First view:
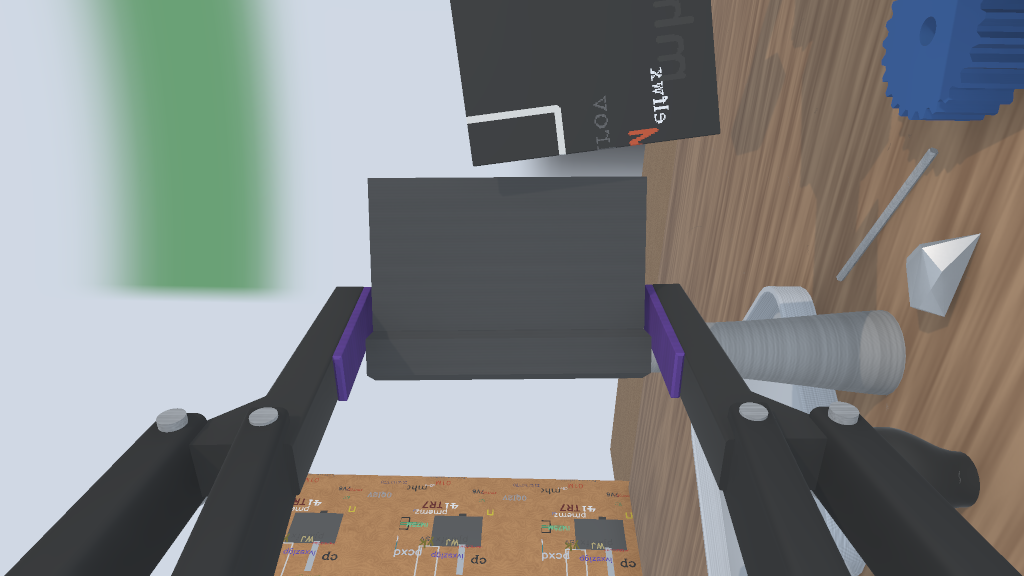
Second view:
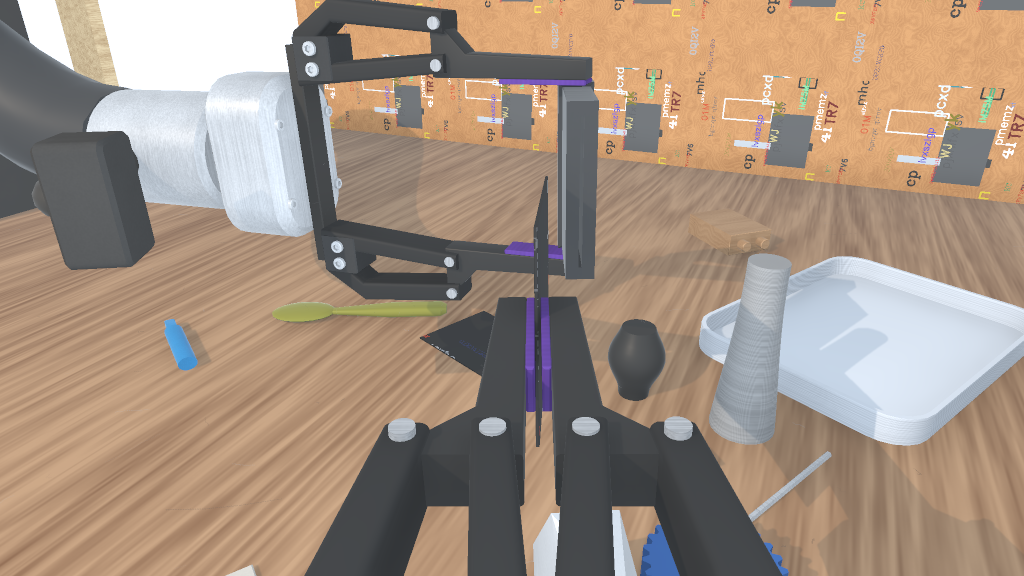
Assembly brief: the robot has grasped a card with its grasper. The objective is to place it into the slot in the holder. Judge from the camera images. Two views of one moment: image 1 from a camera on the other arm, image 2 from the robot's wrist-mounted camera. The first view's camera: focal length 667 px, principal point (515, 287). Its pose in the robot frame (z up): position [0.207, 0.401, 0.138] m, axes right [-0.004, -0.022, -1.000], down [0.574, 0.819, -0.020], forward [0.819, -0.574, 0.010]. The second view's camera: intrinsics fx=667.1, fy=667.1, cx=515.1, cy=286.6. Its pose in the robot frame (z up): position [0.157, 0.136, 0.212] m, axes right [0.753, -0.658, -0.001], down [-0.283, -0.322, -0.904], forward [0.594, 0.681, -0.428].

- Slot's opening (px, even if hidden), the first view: (507, 177)
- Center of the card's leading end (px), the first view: (596, 150)
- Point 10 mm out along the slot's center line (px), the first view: (507, 134)
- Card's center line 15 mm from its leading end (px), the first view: (588, 79)
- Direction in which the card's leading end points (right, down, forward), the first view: [0.13, 0.98, 0.18]
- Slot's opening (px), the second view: (581, 195)
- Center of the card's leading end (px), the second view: (547, 252)
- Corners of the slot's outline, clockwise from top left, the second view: (580, 118), (584, 118), (581, 264), (578, 264)
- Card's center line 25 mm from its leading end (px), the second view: (544, 272)
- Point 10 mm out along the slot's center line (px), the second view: (583, 203)
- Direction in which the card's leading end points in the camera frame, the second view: [0.07, -0.29, 0.95]
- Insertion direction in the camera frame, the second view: [0.03, -0.41, 0.91]
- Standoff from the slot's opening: 5 mm
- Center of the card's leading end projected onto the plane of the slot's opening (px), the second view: (546, 247)
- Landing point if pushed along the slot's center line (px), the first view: (596, 175)
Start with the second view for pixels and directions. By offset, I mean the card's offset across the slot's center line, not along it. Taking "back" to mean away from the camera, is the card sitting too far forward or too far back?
too far back
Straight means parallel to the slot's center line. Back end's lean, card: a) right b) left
b
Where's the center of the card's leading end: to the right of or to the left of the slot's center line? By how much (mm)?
14 mm left
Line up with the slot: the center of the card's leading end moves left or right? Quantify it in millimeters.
14 mm right
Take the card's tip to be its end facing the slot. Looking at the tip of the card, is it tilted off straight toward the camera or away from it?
Away
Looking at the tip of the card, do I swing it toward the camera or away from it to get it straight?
Toward
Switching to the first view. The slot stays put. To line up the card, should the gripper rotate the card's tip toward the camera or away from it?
Rotate the tip 3° toward the camera.
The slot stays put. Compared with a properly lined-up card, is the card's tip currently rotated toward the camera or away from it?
The tip is rotated 3° away from the camera.
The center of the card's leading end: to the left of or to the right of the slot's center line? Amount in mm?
20 mm right
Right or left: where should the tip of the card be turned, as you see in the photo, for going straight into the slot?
left
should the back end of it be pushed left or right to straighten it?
right
